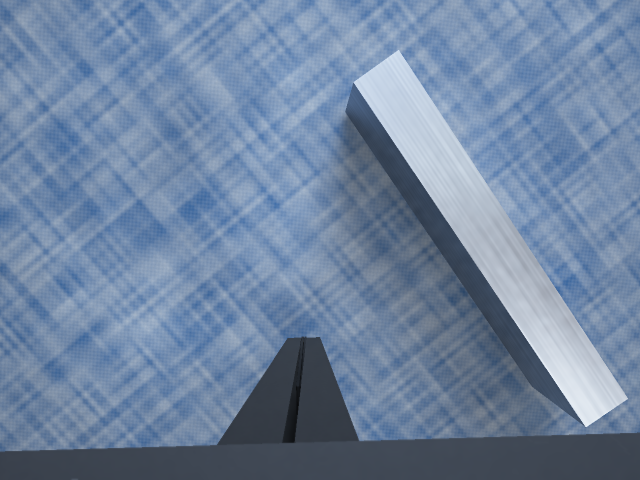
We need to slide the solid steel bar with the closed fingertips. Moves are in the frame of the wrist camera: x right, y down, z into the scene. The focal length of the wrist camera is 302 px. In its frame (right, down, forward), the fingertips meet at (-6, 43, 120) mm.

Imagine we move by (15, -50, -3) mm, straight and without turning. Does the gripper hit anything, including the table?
No.

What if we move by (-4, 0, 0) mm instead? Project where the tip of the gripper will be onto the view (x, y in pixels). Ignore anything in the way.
(293, 347)
